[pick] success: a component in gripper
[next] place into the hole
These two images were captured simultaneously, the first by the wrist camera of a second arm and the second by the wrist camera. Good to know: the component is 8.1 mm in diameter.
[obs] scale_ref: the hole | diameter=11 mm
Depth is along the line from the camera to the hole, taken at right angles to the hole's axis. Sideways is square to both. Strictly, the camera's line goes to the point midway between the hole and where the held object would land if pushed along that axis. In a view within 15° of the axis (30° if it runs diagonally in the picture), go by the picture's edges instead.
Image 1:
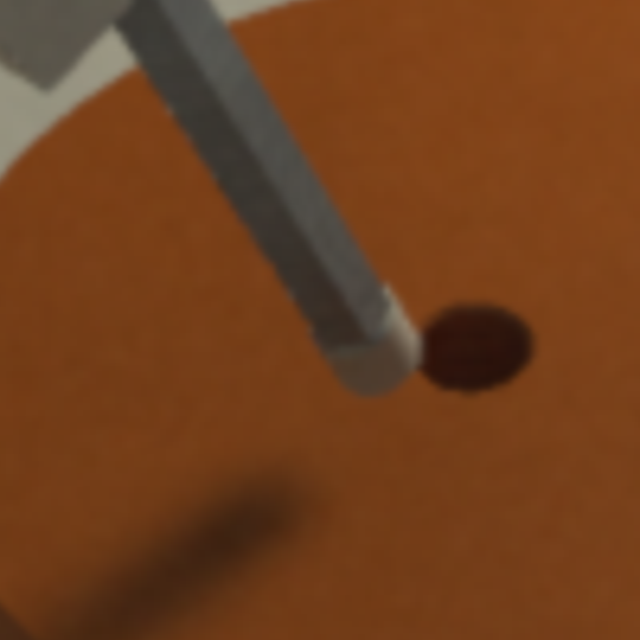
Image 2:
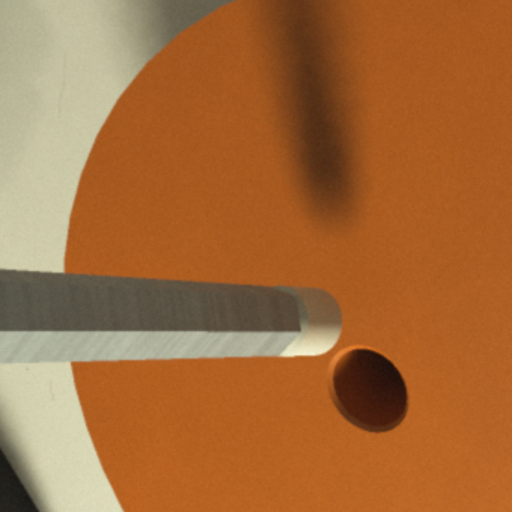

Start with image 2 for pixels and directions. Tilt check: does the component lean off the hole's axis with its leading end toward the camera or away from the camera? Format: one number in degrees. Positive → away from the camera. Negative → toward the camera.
11
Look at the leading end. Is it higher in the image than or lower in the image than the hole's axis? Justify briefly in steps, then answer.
Leading end at (318, 321), hole at (367, 389)
Gap along the axis ≈ 7.0 mm
Pushed straight in, it lands at (347, 302)
Its miss has a component of 81.9 px up in the image
Scale that way ≈ 7.85 px/mm
Offset = 81.9 / 7.85 = 10.4 mm
So: Higher
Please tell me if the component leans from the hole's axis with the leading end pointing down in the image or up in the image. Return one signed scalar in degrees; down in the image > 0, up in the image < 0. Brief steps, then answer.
Leading end at (318, 321)
30 mm back along its center line: (146, 318)
If it were straight, that would be at (158, 424)
The difference has a component of 91.5 px up in the image
At about 10.19 px/mm, that's 91.5 / 10.19 = 9.0 mm
Its back end leans asin(9.0 / 30) = 17° that way, so its leading end points down in the image
So: 17
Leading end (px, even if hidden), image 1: (380, 362)
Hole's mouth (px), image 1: (470, 347)
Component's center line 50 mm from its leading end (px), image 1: (179, 41)
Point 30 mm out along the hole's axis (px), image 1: (453, 96)
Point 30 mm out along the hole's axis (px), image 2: (229, 499)
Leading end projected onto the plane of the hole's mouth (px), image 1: (385, 417)
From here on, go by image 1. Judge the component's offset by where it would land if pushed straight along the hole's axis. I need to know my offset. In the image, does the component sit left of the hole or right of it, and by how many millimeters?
Left of it, 8.3 mm
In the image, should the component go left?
No
